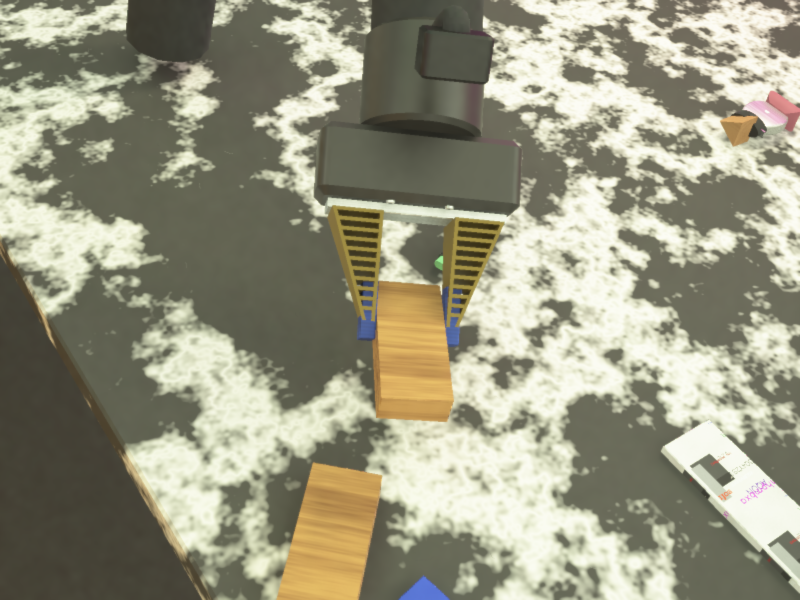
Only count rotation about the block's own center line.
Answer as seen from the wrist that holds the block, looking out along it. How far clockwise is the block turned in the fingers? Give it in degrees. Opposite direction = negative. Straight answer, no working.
0

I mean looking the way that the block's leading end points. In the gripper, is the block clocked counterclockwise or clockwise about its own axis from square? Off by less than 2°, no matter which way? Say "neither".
neither
